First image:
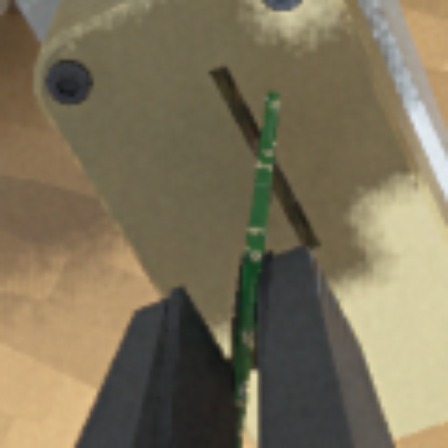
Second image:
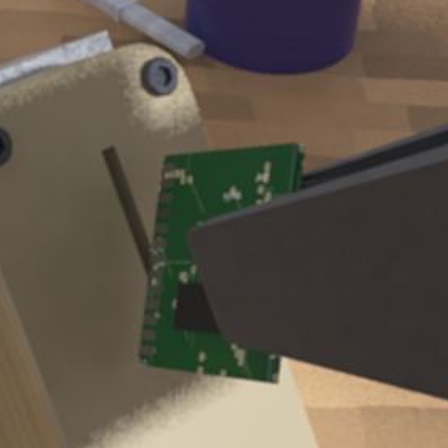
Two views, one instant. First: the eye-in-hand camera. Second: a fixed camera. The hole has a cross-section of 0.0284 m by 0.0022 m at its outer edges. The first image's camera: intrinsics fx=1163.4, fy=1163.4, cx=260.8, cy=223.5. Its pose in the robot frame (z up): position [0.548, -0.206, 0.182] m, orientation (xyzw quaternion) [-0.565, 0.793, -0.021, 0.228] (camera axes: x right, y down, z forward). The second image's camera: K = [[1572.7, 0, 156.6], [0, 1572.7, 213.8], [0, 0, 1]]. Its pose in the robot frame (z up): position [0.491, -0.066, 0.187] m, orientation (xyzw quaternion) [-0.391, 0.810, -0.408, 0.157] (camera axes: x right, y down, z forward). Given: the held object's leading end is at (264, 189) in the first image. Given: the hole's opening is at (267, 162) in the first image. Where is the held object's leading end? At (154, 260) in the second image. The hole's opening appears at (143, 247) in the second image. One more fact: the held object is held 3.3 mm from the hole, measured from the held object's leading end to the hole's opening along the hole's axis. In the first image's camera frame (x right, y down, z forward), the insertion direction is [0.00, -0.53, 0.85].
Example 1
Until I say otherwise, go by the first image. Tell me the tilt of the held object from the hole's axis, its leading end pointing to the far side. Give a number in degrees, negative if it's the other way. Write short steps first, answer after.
Leading end at (264, 189)
30 mm back along its center line: (243, 353)
If it were straight, that would be at (265, 339)
The difference has a component of 14.0 px to the far side
At about 7.78 px/mm, that's 14.0 / 7.78 = 1.8 mm
Its rear end leans asin(1.8 / 30) = 3° that way, so its leading end points to the near side
Final answer: -3
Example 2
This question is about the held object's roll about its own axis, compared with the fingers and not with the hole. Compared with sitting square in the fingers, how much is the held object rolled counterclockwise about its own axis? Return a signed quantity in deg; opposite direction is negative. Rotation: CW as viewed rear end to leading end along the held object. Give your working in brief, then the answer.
Across its leading end, its midline runs from (257, 189) to (270, 190)
Square in the fingers, that would run from (258, 191) to (270, 187)
So it's rolled about 30° clockwise
Final answer: -30
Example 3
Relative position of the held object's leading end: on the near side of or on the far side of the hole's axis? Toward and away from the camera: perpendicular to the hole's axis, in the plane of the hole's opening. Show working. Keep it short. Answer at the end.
The first image: leading end at (264, 189), hole at (267, 162)
The second image: leading end at (154, 260), hole at (143, 247)
Let g be the gap along the axis, d the offset away from the first image's camera, and s the offset to the right in the first image
s ≈ -0.5 mm
In the first image it looks 3.3 mm out along the axis: 0.49 g + 0.87 d = 3.3
In the second image it looks 1.2 mm out along the axis: 0.55 g - 0.11 d + 0.83 s = 1.2
Solving: g = 3.3 mm, d = 1.9 mm
Final answer: far side
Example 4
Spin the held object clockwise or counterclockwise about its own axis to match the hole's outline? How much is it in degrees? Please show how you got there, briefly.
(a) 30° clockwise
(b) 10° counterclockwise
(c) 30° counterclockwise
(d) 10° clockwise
Across its leading end, its midline runs from (257, 189) to (270, 190)
Matched to the hole, that would run from (258, 191) to (270, 187)
So it's rolled about 30° clockwise
Final answer: c
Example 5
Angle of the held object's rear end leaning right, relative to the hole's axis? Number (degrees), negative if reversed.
-4
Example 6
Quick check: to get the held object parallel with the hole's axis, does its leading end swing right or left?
left
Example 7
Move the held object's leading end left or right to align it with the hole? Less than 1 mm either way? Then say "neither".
neither
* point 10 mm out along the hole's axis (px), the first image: (268, 204)
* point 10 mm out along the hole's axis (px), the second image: (186, 243)
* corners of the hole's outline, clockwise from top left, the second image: (101, 150), (114, 145), (185, 341), (173, 347)
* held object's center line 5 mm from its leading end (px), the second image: (173, 260)
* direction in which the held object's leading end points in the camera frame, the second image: [-0.49, 0.02, 0.87]
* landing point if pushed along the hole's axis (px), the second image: (140, 261)
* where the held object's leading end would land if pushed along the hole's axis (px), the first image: (264, 176)
